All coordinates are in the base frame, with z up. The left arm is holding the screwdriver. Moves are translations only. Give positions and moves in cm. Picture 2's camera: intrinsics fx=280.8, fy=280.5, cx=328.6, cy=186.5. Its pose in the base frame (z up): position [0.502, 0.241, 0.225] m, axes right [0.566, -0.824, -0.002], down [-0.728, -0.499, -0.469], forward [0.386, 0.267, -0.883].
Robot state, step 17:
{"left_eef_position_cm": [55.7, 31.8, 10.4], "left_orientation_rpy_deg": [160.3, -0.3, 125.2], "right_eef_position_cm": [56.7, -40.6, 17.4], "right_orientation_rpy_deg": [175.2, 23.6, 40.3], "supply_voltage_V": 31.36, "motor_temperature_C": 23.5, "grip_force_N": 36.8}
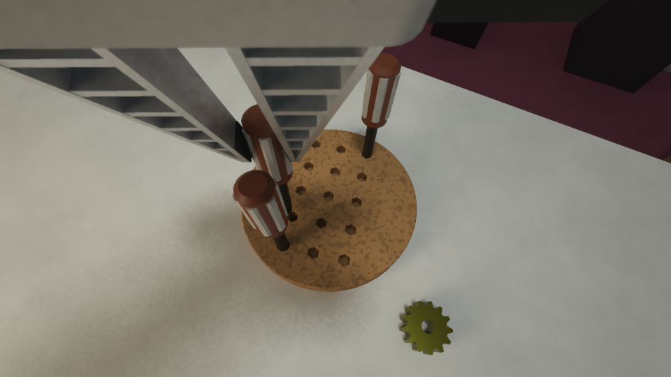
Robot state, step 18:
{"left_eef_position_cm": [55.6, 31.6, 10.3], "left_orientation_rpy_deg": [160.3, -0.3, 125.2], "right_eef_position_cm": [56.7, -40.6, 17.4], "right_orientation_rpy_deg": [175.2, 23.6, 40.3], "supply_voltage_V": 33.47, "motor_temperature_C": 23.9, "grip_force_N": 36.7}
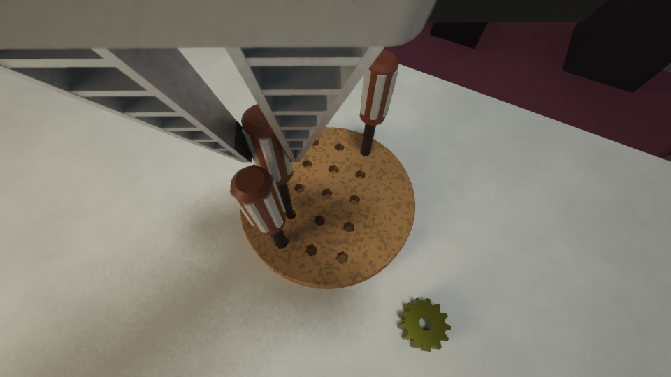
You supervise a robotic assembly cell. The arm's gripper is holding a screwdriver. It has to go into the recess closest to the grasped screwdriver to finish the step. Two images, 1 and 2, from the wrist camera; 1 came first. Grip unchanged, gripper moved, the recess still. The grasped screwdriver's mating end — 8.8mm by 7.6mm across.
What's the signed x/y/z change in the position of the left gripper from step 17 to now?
[-0.1, -0.2, -0.1]
